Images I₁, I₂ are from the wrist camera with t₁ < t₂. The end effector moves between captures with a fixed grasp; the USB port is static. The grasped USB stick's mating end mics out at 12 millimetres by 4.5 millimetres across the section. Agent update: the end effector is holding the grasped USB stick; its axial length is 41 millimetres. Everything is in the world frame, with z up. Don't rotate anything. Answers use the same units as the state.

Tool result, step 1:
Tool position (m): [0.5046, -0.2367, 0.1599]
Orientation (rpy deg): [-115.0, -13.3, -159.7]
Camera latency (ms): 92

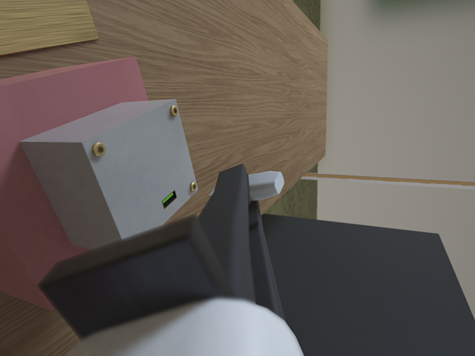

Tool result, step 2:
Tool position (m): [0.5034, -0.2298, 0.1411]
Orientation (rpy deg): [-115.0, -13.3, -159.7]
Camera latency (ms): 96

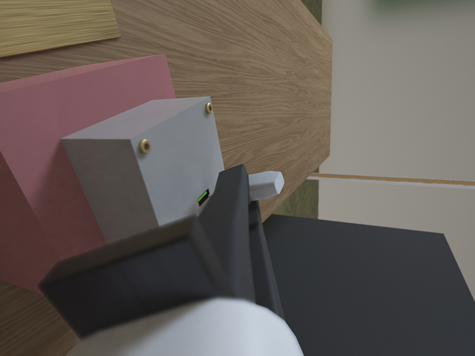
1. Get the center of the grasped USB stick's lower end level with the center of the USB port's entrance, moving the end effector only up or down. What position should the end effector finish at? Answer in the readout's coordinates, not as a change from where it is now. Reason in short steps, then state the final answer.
Now at [0.5034, -0.2298, 0.1411]
Move by [0.0000, 0.0000, -0.0038]
x: 0.5034 + 0.0000 = 0.5034
y: -0.2298 + 0.0000 = -0.2298
z: 0.1411 - 0.0038 = 0.1373
Answer: [0.5034, -0.2298, 0.1373]
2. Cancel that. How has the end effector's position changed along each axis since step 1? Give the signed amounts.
[-0.0012, 0.0069, -0.0188]
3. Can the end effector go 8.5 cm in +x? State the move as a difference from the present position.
[0.0850, 0.0000, 0.0000]
